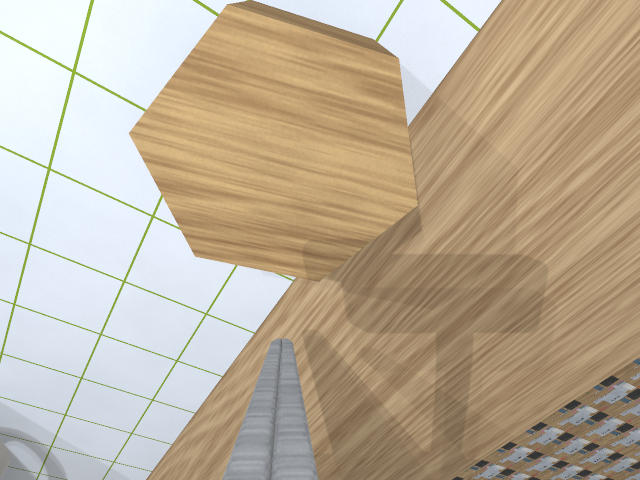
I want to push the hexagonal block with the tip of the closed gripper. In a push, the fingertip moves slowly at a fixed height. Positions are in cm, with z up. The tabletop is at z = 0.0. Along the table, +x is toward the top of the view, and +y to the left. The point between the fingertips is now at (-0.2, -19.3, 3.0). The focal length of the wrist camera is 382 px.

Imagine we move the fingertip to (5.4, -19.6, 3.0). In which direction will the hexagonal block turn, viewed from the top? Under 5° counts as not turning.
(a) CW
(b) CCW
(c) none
c

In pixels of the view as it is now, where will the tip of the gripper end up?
(282, 215)

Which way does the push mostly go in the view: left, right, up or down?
up

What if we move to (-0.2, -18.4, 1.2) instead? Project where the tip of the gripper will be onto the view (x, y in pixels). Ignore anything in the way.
(263, 309)

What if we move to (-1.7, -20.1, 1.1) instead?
(304, 331)

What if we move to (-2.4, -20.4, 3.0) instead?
(311, 378)

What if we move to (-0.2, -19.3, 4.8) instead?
(279, 381)

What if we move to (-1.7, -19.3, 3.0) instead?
(284, 367)
